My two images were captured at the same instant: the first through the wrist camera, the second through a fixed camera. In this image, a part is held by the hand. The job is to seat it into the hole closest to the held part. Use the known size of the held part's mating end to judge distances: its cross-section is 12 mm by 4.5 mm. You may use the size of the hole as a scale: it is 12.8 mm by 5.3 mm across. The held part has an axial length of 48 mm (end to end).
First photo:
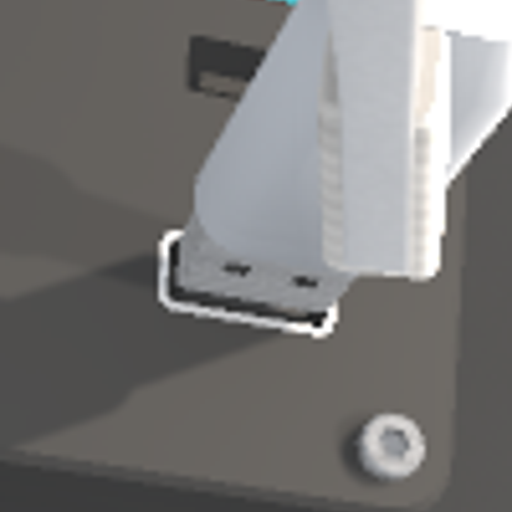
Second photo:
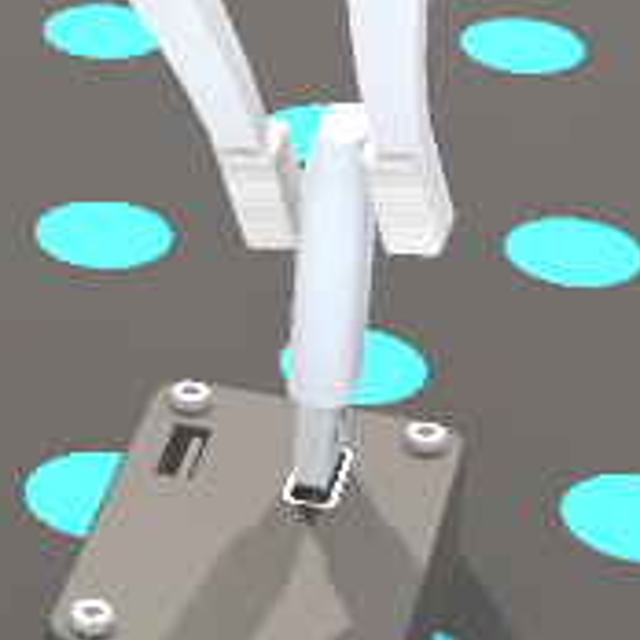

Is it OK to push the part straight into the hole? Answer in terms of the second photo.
Yes. It's lined up and straight, so slide it straight in.
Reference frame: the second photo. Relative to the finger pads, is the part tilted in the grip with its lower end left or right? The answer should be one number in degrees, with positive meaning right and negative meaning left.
-11
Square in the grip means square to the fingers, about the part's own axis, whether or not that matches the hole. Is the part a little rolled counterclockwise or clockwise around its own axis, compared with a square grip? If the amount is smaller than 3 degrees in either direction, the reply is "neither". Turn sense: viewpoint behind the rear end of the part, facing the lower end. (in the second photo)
Counterclockwise
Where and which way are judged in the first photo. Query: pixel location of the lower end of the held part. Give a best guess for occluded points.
(254, 274)
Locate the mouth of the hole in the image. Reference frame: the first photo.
(248, 283)
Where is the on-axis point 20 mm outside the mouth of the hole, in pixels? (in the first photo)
(316, 183)
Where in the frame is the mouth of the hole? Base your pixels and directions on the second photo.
(317, 475)
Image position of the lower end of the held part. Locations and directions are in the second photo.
(318, 462)
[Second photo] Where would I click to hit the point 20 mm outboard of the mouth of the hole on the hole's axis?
(328, 339)
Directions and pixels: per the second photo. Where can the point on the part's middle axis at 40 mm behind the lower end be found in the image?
(340, 182)
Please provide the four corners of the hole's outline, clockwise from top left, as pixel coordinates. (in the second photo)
(307, 445), (347, 452), (328, 505), (287, 498)
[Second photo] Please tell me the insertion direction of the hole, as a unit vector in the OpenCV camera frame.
[-0.01, 0.90, 0.43]
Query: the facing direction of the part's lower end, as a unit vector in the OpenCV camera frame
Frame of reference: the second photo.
[-0.01, 0.90, 0.43]
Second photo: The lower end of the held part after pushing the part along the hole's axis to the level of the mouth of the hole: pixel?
(317, 475)
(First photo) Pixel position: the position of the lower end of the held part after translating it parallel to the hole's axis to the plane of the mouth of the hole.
(248, 283)
